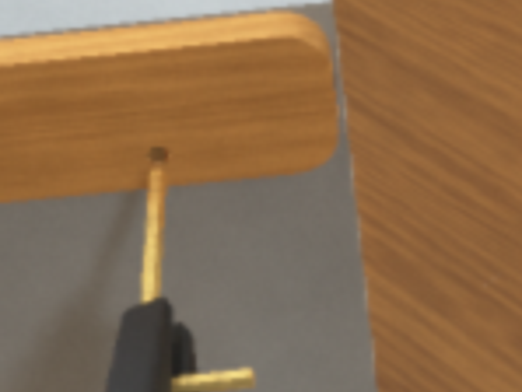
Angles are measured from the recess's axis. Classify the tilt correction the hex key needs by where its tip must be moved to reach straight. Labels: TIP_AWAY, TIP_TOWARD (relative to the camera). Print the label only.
TIP_AWAY
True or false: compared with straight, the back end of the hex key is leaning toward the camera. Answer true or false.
false
